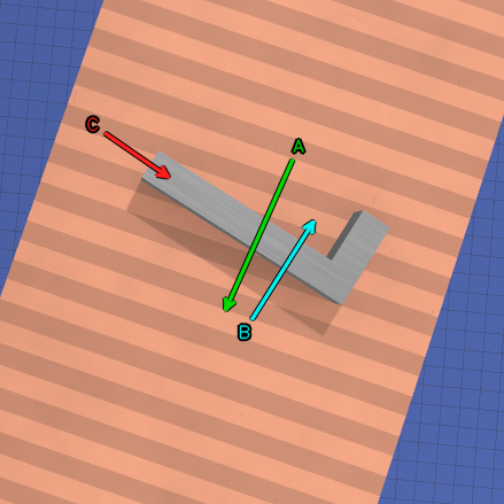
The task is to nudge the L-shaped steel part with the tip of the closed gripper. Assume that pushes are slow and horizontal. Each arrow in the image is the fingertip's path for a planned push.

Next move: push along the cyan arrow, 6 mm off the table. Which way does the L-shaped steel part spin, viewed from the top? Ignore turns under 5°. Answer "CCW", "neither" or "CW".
CCW
